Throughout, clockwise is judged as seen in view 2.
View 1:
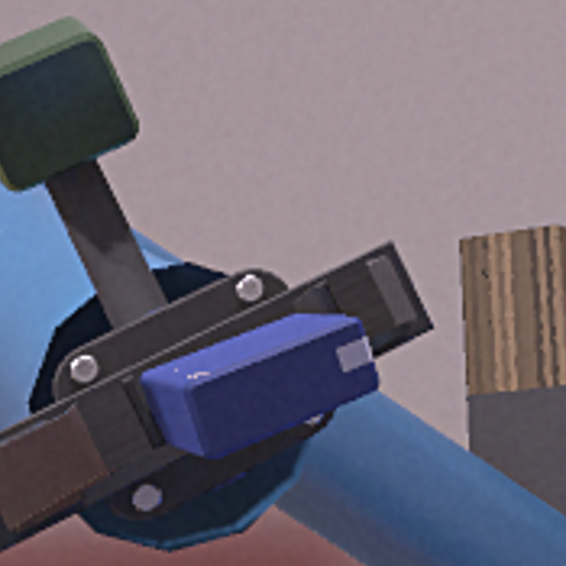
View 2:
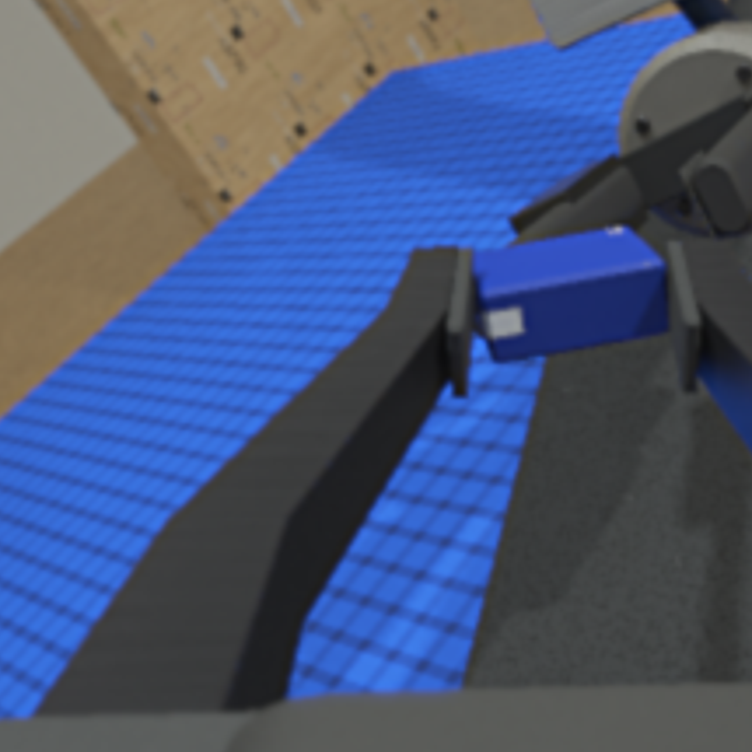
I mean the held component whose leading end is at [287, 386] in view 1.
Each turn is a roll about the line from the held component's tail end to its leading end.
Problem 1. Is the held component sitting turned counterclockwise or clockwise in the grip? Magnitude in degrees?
counterclockwise, 6.8°
